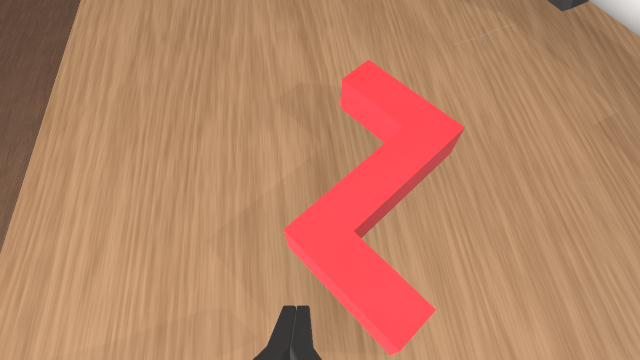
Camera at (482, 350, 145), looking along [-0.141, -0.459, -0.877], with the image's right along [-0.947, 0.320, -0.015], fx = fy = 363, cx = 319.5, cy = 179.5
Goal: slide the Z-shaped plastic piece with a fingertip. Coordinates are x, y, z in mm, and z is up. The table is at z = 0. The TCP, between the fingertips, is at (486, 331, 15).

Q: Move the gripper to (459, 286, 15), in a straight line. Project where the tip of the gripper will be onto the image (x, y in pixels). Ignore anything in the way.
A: (327, 187)

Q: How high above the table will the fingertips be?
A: 15 mm

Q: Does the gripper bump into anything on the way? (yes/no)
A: yes

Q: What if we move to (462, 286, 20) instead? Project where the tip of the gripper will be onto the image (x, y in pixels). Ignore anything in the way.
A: (319, 184)

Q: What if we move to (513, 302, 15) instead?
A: (200, 268)

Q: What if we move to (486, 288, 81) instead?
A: (221, 96)
